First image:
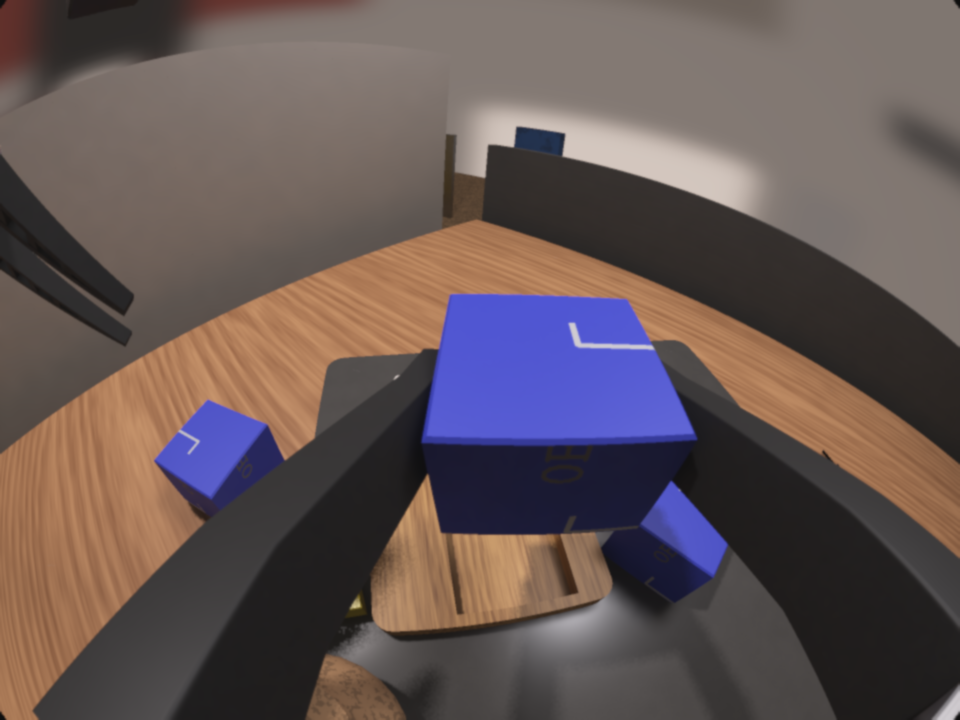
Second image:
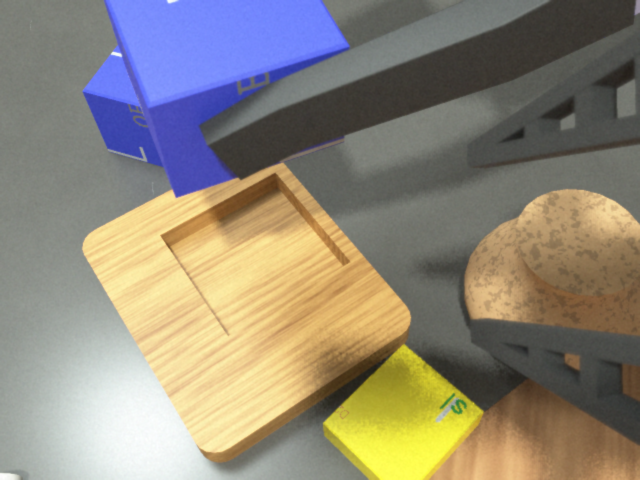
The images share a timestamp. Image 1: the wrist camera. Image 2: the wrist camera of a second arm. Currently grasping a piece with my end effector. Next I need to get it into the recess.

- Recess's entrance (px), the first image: (507, 551)
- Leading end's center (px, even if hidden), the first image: (536, 456)
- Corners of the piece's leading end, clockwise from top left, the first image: (458, 396), (600, 398), (632, 527), (444, 531)
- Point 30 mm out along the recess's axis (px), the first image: (516, 528)
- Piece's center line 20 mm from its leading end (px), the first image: (543, 418)
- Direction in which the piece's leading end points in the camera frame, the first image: [0.00, 0.78, 0.63]
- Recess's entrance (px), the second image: (253, 248)
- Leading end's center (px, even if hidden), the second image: (232, 107)
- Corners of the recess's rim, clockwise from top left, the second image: (159, 235), (275, 172), (350, 261), (228, 336)
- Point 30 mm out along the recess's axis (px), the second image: (245, 209)
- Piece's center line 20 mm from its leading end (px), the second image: (226, 67)
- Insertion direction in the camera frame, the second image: [0.04, 0.55, 0.83]
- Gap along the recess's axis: 91.9 mm
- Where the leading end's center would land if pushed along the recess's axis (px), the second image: (261, 249)
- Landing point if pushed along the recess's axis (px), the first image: (503, 556)
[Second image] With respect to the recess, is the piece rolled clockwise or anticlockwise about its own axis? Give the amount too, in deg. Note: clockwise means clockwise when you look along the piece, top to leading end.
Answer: 11° clockwise
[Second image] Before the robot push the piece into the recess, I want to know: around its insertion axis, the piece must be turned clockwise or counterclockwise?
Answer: Counterclockwise
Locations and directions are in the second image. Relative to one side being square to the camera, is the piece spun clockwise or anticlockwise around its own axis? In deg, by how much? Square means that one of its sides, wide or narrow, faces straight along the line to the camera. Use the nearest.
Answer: 13° anticlockwise
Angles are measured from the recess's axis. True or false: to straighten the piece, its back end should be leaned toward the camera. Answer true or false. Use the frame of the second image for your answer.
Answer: false
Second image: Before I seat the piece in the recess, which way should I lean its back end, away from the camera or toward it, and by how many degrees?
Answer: Away from the camera, by 4 degrees.
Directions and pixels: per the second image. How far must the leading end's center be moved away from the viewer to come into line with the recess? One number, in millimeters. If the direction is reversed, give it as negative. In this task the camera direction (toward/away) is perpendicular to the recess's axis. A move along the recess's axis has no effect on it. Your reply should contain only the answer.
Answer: +1.8
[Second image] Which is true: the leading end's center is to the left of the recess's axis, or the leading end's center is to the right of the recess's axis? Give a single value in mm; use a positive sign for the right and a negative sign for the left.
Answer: +3.4
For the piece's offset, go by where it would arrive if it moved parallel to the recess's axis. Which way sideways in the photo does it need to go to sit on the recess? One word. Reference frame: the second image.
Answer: left
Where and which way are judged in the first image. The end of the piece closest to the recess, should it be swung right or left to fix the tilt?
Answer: It should be swung left.
